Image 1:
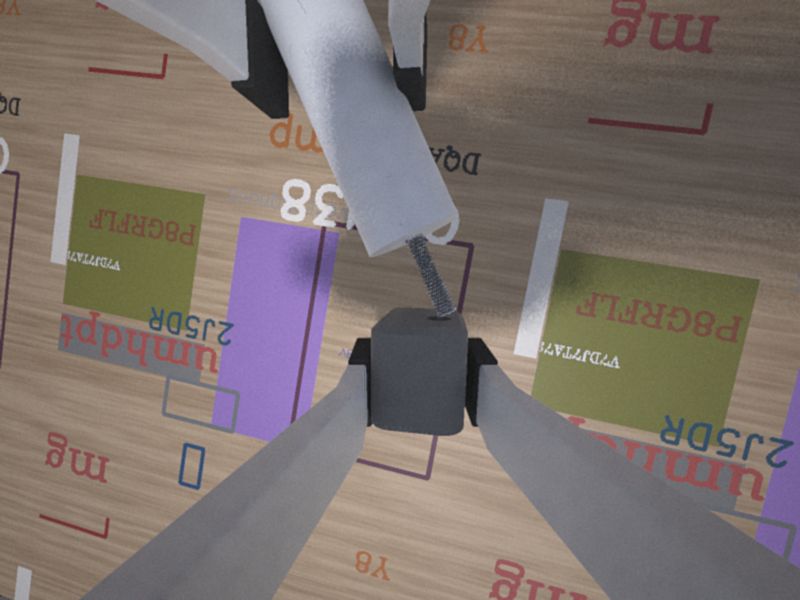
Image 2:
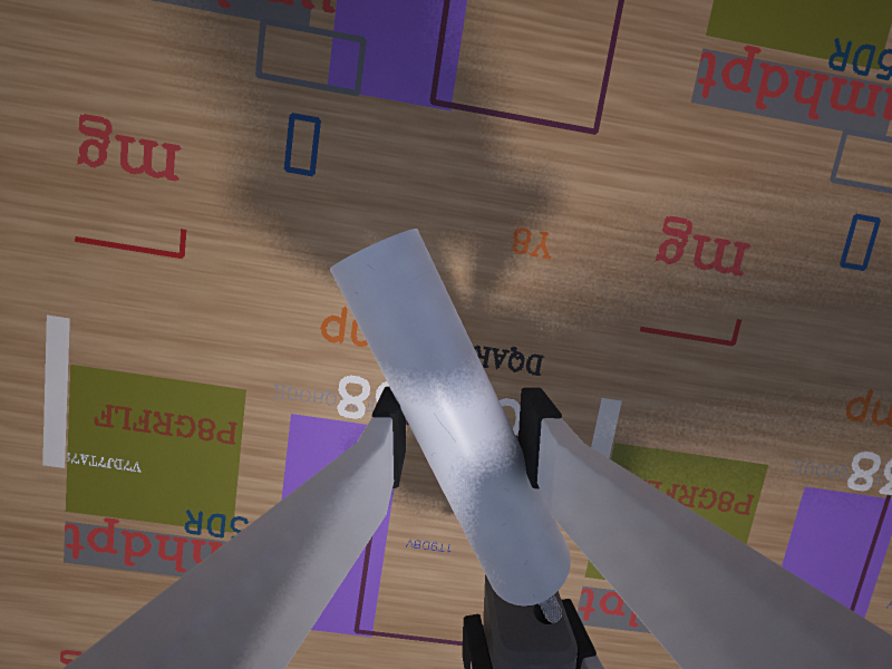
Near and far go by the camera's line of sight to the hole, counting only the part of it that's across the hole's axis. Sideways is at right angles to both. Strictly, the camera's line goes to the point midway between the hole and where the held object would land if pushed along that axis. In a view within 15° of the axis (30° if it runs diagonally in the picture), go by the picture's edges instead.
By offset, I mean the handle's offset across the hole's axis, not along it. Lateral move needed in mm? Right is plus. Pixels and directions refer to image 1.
-2.3 mm
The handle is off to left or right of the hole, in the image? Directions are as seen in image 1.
Right
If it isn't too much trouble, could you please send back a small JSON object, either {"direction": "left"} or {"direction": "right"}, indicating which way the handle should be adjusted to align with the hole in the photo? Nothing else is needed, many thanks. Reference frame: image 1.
{"direction": "left"}
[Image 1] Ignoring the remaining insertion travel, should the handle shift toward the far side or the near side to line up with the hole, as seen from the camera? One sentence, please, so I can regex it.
It should shift toward the far side.
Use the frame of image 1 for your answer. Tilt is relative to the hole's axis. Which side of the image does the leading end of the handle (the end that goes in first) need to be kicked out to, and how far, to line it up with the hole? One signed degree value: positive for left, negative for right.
25.3°
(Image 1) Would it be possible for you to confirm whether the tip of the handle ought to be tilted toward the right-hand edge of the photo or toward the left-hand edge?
It ought to be tilted toward the left-hand edge.
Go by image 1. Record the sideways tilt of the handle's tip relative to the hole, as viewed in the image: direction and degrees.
Right, 25.3°
